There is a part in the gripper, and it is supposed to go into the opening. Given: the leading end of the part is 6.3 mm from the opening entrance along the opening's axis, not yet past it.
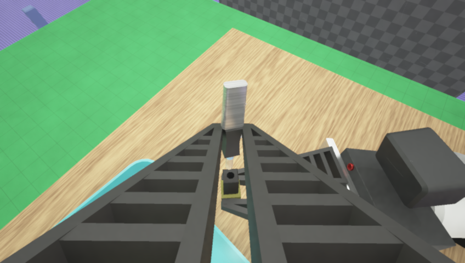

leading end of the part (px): (229, 166)
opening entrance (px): (230, 175)
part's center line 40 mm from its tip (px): (233, 105)
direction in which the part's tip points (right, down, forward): [-0.06, 0.69, 0.72]
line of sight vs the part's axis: 34°
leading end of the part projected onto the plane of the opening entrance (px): (229, 173)
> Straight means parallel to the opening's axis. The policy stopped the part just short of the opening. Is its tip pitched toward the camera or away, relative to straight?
Its tip is pitched toward the camera.
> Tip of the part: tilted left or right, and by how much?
Left by 3°
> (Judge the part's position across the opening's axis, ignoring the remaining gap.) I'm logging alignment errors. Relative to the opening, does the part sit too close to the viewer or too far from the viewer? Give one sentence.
It sits too far from the viewer.
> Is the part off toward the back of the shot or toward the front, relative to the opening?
Toward the back
